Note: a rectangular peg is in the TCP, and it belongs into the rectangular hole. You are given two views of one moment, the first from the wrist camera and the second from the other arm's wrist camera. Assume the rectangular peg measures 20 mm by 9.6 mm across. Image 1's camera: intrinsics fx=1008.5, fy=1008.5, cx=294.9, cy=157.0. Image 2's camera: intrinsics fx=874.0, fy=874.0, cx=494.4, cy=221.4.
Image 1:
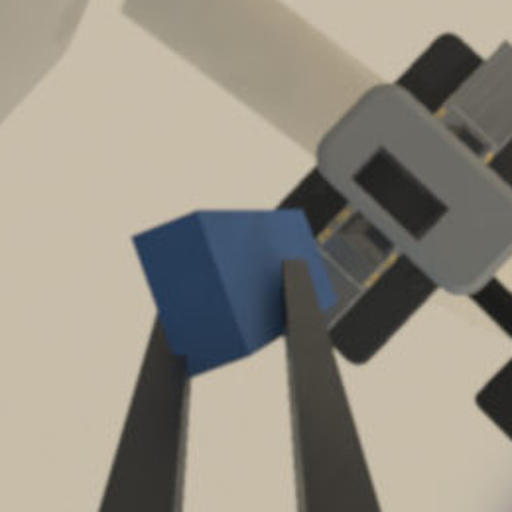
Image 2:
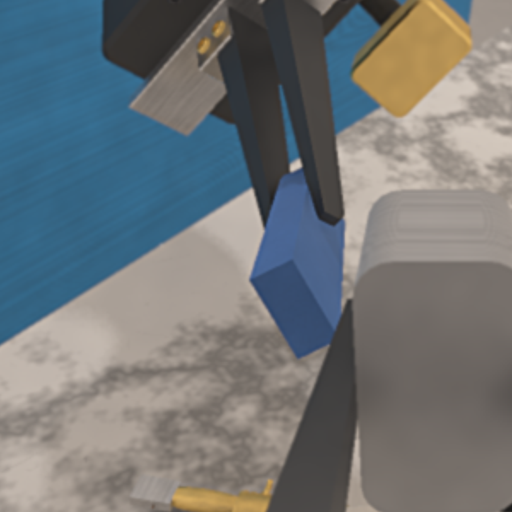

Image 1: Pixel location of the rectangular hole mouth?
[399, 193]

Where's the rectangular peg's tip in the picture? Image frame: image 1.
[298, 264]

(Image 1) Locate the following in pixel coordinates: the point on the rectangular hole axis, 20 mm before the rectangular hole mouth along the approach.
[403, 191]

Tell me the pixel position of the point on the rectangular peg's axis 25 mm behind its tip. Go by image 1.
[272, 271]

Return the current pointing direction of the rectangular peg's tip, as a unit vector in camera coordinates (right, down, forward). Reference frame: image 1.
[0.19, 0.05, 0.98]

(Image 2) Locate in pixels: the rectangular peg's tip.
[295, 310]

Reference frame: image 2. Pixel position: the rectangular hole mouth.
[418, 316]

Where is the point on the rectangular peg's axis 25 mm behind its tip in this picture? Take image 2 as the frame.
[302, 265]

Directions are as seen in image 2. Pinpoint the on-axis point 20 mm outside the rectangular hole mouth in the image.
[420, 269]

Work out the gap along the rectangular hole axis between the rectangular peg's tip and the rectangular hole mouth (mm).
12

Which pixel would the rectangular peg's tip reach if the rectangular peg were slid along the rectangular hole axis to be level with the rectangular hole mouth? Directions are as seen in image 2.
[285, 341]

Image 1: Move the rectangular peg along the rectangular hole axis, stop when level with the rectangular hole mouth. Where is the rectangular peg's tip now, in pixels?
[302, 261]

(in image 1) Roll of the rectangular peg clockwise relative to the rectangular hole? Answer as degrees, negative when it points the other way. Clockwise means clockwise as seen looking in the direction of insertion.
25

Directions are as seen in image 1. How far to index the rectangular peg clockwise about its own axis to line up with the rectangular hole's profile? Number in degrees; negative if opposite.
-25

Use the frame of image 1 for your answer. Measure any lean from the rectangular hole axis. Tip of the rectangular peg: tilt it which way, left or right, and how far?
7° to the left

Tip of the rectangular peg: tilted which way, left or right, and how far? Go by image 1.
7° to the right

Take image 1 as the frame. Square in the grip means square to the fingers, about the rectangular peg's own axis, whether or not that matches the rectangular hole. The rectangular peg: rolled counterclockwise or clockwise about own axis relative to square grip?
counterclockwise

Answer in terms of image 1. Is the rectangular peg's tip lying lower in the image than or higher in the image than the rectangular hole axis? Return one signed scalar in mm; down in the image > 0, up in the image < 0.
15

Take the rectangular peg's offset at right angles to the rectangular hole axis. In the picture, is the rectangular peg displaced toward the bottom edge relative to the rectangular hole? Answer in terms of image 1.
Yes
